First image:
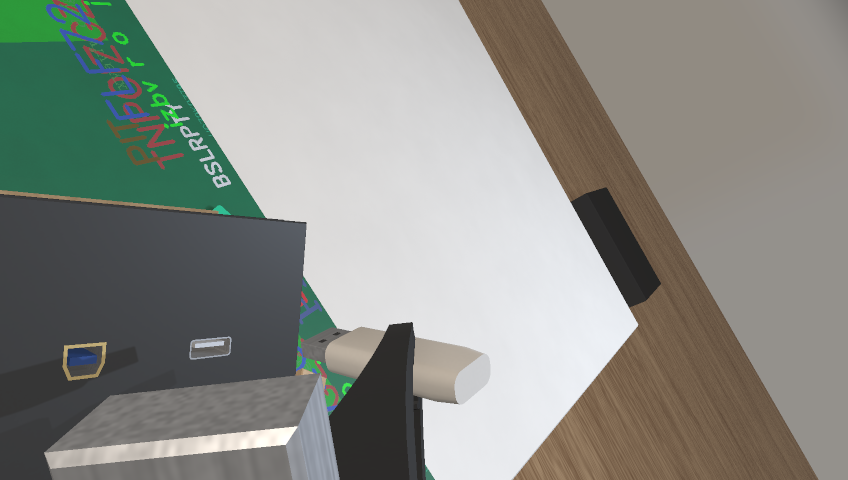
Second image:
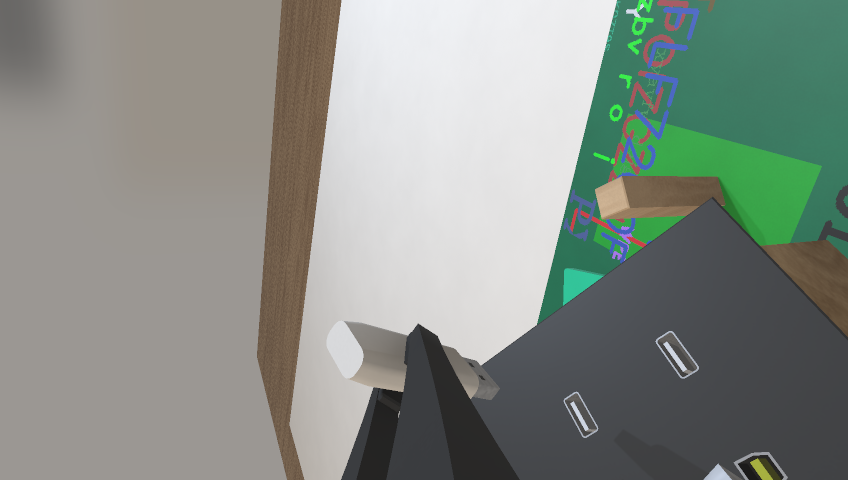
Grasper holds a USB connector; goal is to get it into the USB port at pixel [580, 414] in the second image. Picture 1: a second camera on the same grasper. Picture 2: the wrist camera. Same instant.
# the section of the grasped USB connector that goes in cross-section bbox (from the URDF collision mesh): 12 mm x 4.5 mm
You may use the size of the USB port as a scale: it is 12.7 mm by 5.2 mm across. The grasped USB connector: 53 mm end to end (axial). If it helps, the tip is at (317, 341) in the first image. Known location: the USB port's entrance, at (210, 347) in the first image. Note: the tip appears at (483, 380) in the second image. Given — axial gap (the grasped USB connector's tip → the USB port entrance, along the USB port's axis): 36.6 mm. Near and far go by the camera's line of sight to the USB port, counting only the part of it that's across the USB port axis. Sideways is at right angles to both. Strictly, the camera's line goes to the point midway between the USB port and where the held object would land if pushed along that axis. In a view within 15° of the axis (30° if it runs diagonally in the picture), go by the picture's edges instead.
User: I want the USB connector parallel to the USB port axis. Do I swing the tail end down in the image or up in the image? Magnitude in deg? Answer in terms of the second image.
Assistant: 1° down
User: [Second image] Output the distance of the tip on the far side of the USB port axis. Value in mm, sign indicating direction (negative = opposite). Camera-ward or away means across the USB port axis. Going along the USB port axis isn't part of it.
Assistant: 13
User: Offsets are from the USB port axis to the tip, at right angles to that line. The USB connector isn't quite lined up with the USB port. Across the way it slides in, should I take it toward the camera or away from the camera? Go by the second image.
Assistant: toward
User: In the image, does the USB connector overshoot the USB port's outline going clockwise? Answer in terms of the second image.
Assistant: No.
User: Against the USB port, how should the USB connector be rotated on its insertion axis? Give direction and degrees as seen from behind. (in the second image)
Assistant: Clockwise 17°
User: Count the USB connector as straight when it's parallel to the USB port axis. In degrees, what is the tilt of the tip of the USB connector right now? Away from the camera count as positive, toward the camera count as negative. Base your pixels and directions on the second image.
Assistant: -2°
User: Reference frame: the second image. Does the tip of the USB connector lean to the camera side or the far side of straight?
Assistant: It leans to the camera side, by 2°.
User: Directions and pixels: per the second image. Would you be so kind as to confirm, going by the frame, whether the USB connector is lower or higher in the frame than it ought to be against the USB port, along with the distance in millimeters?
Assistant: Higher, 5 mm
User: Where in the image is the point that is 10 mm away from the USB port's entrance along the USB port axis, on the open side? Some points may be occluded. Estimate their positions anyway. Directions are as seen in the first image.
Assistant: (227, 354)
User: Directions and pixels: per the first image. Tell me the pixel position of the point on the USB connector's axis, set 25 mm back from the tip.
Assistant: (382, 356)
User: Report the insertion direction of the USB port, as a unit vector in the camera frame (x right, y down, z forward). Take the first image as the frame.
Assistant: [-0.75, -0.05, 0.66]
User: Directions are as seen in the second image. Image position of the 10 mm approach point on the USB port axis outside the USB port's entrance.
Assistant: (566, 412)
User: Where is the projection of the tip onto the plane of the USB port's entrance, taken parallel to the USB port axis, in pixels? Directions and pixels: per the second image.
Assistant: (544, 391)
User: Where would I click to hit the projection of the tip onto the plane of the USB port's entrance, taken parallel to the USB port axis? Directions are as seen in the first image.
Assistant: (248, 322)
